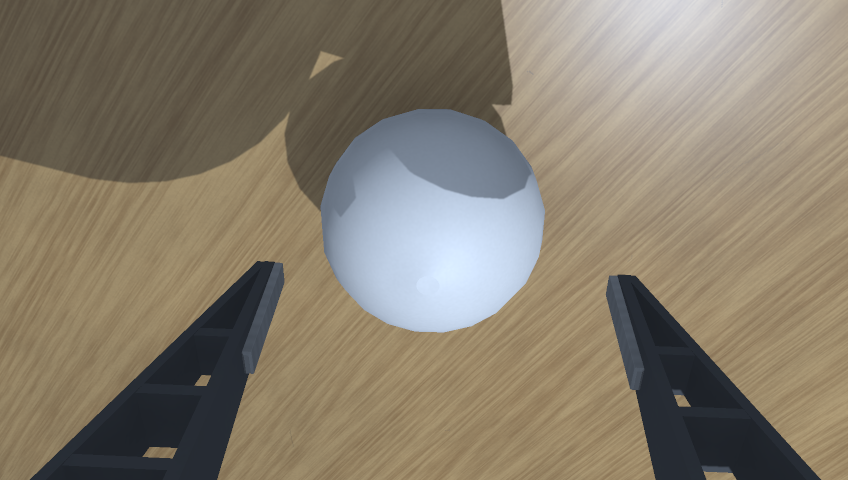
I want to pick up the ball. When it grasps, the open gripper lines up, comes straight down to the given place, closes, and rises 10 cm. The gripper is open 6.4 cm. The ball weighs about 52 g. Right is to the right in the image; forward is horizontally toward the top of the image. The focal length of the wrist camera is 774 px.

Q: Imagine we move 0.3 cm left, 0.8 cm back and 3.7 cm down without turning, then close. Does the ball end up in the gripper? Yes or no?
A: Yes

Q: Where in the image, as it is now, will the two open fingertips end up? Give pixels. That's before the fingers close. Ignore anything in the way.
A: (305, 210) and (566, 220)
